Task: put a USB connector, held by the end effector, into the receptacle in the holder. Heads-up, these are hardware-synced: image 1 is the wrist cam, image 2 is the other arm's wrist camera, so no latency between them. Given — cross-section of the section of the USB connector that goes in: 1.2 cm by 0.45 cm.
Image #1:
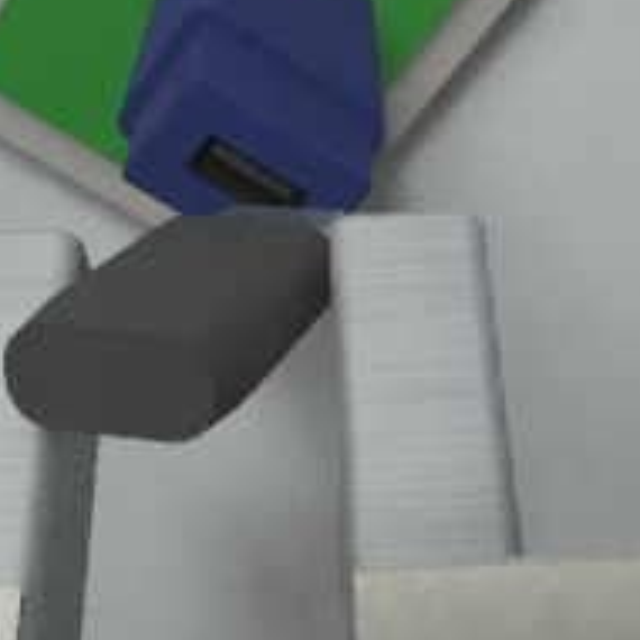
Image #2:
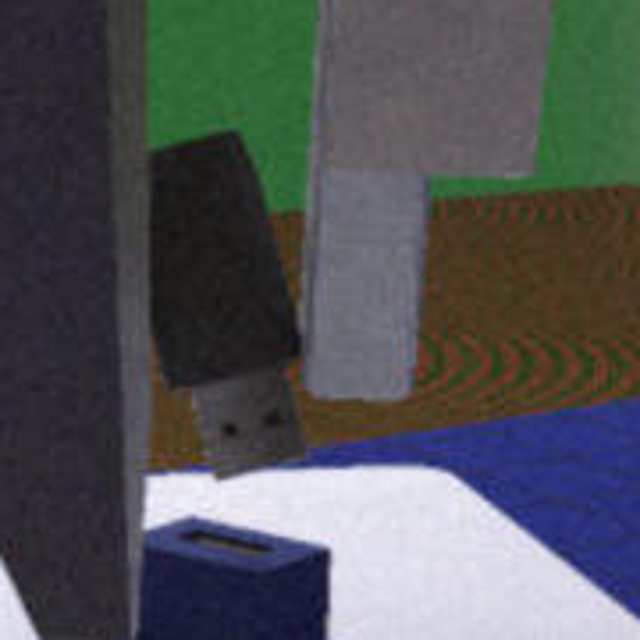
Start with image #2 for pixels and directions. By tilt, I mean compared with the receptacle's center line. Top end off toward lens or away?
away
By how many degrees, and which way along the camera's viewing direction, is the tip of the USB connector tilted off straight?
14° toward the camera
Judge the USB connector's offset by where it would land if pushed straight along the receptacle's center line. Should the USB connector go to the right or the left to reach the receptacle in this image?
The left
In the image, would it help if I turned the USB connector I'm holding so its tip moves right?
No
